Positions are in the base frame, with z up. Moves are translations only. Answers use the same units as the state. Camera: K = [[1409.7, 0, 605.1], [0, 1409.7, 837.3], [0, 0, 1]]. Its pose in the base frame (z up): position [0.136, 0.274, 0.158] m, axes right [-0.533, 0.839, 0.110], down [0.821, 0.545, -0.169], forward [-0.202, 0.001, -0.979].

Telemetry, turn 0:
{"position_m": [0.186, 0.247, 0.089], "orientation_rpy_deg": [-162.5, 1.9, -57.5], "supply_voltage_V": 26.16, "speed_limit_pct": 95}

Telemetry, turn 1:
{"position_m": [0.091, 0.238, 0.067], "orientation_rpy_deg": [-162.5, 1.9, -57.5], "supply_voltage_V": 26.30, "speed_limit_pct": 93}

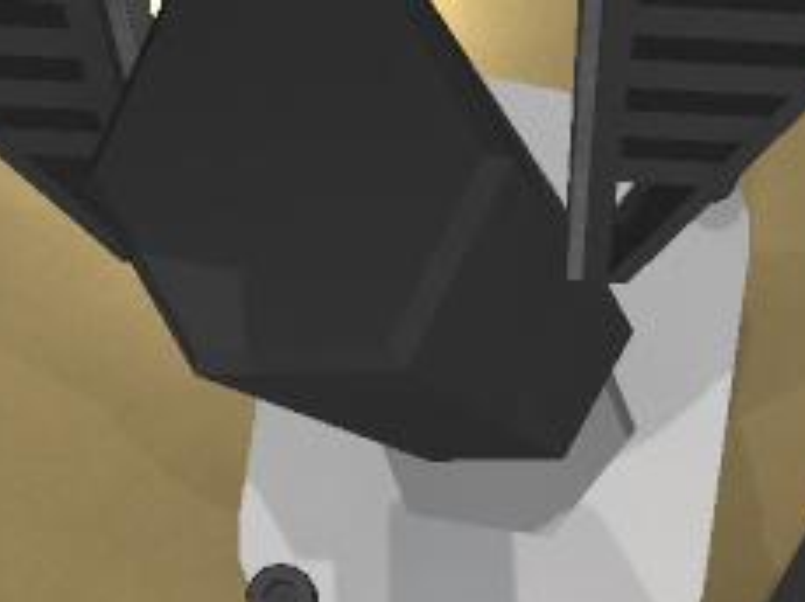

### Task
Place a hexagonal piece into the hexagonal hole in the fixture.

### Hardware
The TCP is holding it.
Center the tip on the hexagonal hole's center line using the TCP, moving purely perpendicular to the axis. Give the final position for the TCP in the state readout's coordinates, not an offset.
[0.093, 0.240, 0.067]
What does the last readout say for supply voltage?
26.30 V
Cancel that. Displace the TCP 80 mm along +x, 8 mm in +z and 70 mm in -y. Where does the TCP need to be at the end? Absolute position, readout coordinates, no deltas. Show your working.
Now at [0.091, 0.238, 0.067]
Move by [0.080, -0.070, 0.008]
x: 0.091 + 0.080 = 0.171
y: 0.238 - 0.070 = 0.168
z: 0.067 + 0.008 = 0.075
So: [0.171, 0.168, 0.075]
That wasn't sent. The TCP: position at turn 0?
[0.186, 0.247, 0.089]
